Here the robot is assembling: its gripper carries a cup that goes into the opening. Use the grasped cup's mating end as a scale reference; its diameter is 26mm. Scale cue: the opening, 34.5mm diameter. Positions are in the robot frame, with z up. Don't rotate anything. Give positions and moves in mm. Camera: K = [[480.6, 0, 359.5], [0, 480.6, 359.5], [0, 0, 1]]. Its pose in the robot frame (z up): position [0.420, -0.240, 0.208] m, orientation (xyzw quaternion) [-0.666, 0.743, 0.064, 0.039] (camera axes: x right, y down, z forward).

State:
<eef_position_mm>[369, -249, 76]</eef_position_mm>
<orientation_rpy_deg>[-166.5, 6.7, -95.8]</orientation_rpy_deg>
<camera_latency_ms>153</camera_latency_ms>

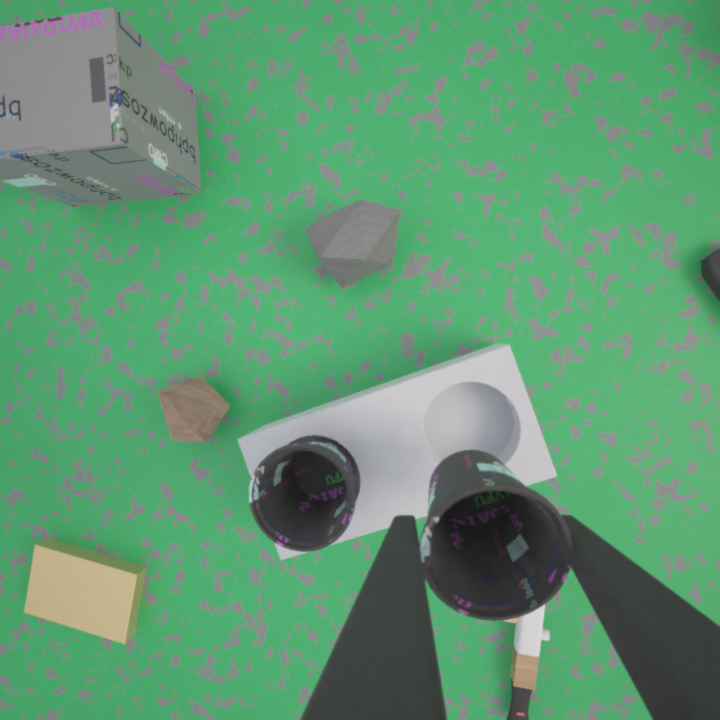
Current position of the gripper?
[369, -249, 76]
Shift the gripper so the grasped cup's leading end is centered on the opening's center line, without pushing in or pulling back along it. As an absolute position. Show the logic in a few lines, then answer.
Now at [369, -249, 76]
Move by [14, -4, 0]
x: 369 + 14 = 383
y: -249 - 4 = -253
z: 76 + 0 = 76
Answer: [383, -253, 76]
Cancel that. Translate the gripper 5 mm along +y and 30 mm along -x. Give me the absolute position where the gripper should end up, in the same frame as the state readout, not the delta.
[339, -244, 76]
